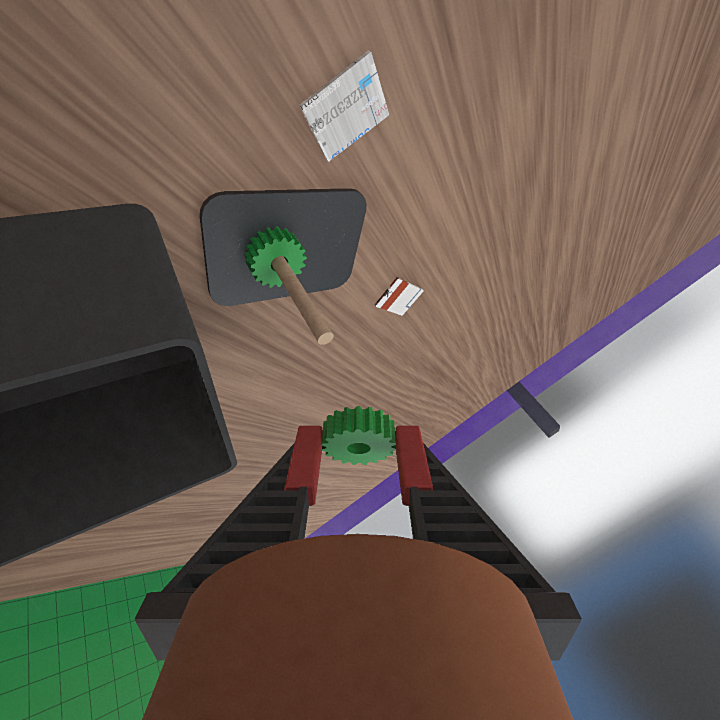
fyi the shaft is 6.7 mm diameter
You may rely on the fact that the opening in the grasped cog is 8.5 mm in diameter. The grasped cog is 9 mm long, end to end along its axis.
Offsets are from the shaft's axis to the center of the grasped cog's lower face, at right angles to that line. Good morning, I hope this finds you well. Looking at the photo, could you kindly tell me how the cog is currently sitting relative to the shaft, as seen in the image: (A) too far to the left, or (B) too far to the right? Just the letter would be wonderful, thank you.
A
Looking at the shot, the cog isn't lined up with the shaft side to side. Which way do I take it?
Right
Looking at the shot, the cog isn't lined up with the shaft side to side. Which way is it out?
Left
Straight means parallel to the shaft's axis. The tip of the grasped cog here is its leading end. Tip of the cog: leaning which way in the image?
Right
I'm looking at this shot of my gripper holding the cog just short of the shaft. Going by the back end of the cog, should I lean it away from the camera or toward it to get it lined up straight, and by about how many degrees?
Away from the camera, 14°
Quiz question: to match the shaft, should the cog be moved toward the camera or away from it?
Toward it
